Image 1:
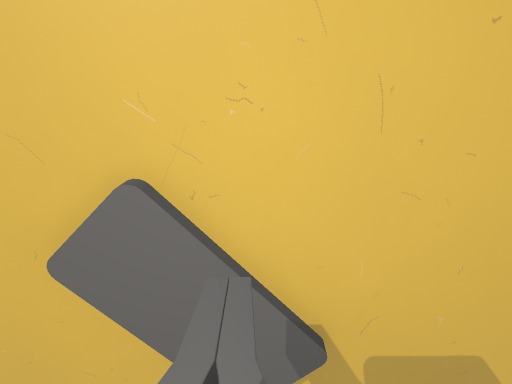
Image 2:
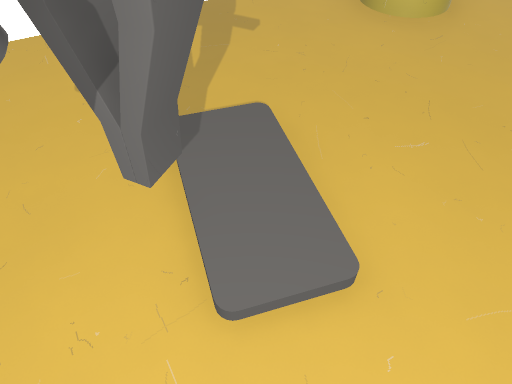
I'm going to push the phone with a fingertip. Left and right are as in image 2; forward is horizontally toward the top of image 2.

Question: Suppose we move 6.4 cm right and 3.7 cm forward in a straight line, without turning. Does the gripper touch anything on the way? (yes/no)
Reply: no
